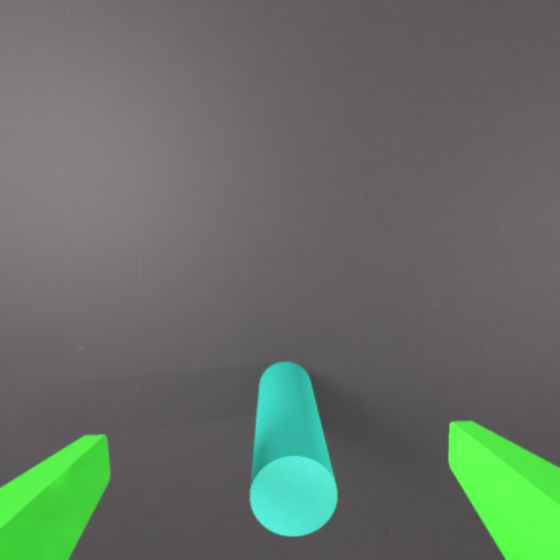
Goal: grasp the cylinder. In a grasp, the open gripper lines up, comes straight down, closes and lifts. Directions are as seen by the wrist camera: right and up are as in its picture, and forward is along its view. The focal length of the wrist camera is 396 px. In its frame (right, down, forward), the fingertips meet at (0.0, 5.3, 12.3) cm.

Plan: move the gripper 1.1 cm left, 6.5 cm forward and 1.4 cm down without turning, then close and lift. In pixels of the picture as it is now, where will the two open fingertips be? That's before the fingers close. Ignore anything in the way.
(144, 424) and (367, 416)

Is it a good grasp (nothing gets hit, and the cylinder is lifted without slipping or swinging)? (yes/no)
no
